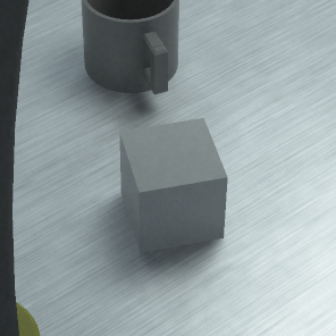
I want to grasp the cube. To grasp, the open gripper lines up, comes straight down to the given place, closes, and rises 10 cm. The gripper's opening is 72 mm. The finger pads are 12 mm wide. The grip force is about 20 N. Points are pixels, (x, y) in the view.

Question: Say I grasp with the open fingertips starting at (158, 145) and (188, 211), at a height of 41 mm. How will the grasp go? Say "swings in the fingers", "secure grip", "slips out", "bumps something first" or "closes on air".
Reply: secure grip
